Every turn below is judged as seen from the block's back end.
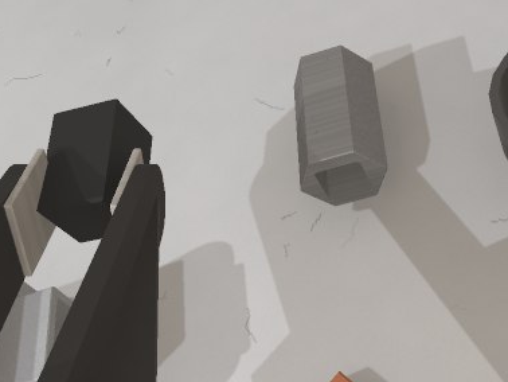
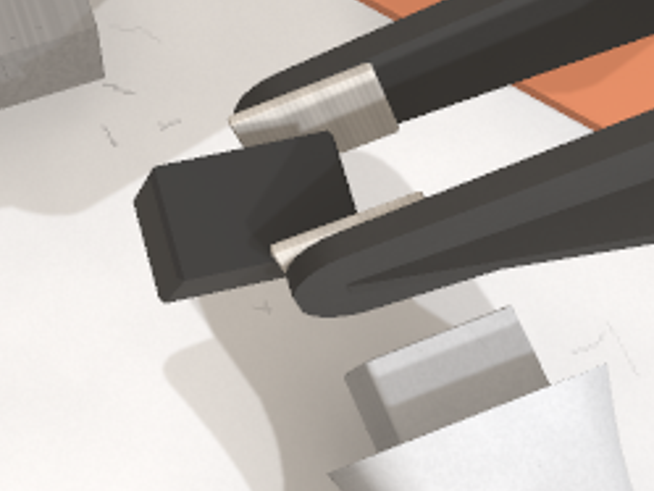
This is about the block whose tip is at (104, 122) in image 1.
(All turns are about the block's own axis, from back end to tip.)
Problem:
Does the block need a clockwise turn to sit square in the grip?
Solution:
yes

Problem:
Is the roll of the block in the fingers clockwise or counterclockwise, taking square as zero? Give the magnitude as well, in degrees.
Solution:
17° counterclockwise
